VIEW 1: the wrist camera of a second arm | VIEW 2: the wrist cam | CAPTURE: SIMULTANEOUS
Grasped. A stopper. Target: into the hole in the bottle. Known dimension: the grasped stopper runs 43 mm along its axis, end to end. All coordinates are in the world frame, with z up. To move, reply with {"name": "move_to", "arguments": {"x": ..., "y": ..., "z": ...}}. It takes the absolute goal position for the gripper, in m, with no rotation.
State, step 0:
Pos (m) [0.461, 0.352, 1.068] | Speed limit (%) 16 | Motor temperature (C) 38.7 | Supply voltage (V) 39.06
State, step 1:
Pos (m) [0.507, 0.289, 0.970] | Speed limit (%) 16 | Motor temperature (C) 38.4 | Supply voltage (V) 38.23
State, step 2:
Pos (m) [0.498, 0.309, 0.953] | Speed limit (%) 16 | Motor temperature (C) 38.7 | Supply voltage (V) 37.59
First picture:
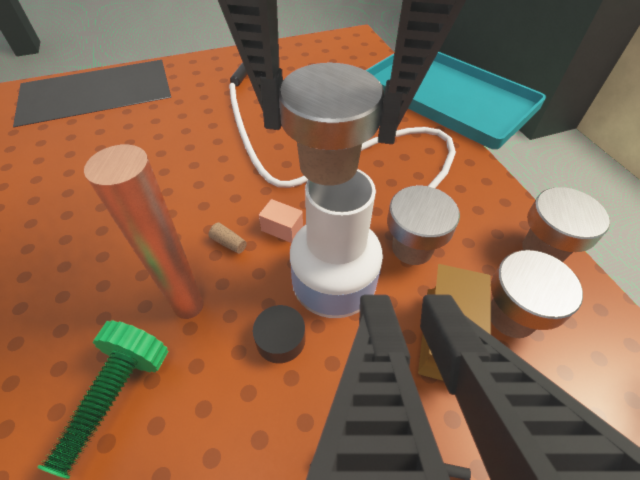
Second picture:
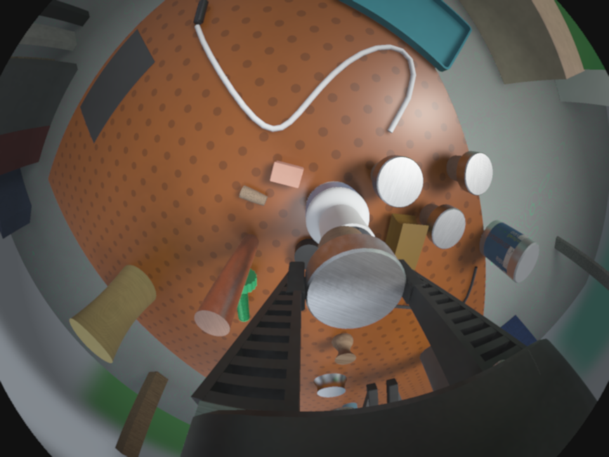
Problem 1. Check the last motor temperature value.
38.7 C

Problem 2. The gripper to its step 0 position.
{"name": "move_to", "arguments": {"x": 0.461, "y": 0.352, "z": 1.068}}

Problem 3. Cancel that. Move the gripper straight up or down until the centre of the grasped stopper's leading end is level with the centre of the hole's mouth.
{"name": "move_to", "arguments": {"x": 0.498, "y": 0.309, "z": 0.943}}
